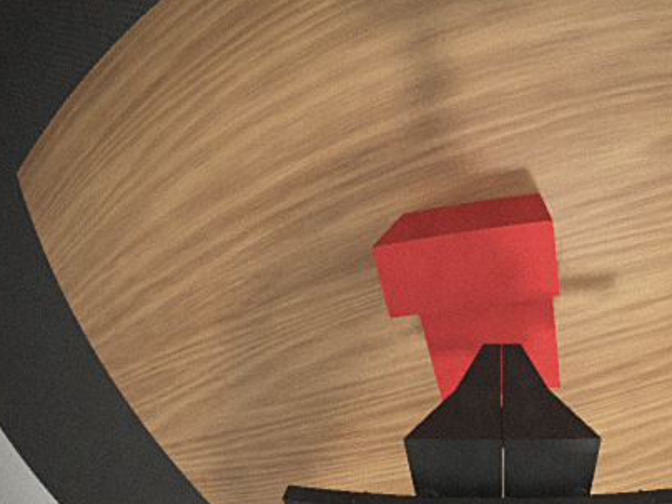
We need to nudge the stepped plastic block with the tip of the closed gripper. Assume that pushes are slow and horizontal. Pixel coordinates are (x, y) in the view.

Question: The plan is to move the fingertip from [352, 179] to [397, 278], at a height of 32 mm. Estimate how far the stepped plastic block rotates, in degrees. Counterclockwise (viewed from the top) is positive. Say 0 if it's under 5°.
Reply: 20
